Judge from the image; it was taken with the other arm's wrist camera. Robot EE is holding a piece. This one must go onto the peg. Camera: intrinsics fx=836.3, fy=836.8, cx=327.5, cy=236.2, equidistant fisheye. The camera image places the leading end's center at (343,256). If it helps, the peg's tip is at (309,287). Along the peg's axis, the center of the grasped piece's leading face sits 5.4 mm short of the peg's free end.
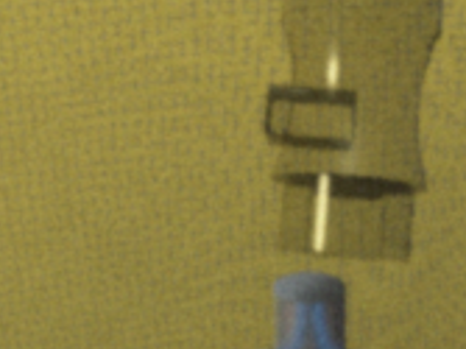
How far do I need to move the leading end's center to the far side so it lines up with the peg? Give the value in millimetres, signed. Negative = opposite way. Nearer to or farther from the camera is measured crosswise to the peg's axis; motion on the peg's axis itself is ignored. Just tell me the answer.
1.4
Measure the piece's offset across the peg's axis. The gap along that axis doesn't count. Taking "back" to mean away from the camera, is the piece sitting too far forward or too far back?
too far forward
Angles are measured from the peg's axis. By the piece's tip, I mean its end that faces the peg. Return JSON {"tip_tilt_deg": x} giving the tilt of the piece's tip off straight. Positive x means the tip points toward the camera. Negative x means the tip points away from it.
{"tip_tilt_deg": 25}
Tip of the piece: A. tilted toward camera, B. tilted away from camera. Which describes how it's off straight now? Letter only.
A
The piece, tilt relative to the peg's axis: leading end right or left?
Left
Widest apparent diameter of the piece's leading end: 132 px
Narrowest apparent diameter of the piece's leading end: 4 px
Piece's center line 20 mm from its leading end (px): (354,115)
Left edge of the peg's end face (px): (272,287)
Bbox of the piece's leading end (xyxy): [277, 250, 409, 262]
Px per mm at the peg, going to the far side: 3.0
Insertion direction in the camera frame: [0.00, 0.93, 0.38]
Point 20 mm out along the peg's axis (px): (308,152)
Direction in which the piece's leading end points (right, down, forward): [-0.08, 1.00, -0.05]
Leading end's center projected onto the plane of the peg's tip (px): (342,291)
